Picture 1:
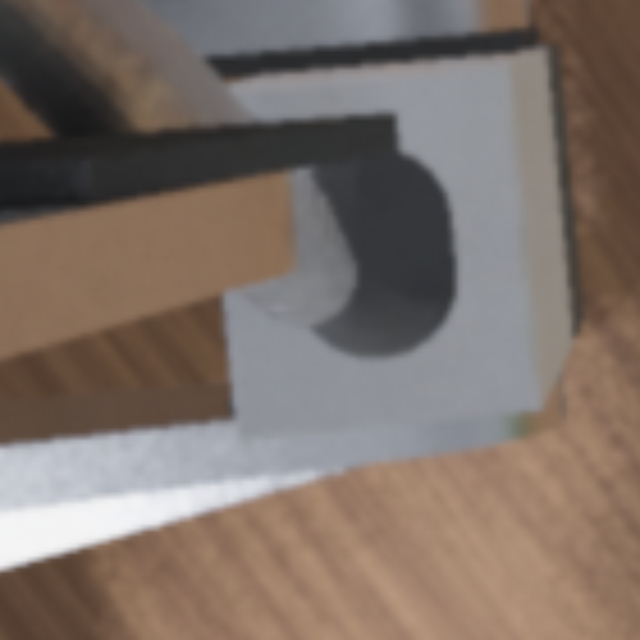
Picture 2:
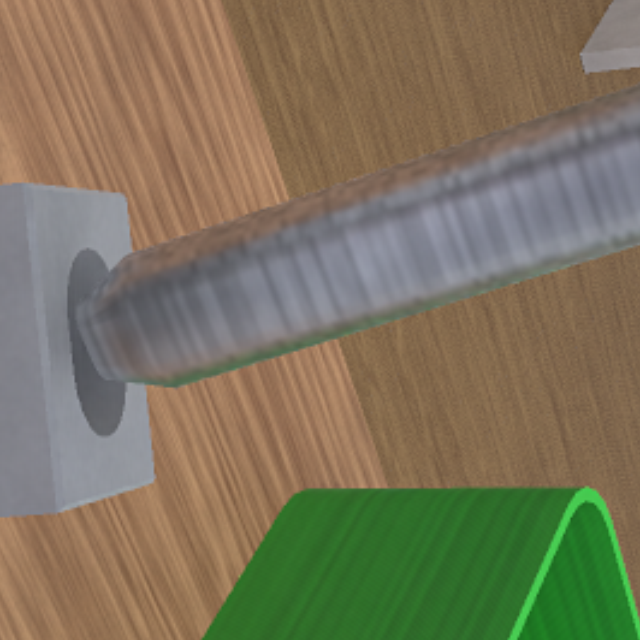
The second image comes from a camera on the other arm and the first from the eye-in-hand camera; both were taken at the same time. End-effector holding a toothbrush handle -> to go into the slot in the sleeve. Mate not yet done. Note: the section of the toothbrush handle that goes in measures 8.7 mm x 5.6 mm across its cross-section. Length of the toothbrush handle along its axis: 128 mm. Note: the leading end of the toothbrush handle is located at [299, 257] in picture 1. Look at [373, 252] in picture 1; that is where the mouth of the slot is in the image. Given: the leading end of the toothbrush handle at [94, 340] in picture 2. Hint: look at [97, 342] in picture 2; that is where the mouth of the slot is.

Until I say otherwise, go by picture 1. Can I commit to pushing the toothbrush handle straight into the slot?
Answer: Not yet. Swing the toothbrush handle's rear end 11 deg down in the image, pivoting on its leading end. Twist it 20 deg clockwise, as seen from its rear end. Shift the toothbrush handle 3.8 mm right. Then push it straight in.
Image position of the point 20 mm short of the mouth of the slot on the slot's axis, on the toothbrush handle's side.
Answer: [332, 284]
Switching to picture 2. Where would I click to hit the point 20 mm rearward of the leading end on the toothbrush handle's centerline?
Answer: [400, 241]
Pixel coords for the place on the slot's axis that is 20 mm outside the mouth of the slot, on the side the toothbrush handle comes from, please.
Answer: [405, 312]
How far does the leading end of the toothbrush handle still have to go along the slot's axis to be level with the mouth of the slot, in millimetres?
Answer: 1.3 mm
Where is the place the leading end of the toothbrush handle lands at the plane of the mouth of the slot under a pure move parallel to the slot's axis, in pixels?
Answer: [74, 342]
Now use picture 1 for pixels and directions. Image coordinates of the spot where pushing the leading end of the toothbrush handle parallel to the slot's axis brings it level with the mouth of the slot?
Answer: [302, 255]
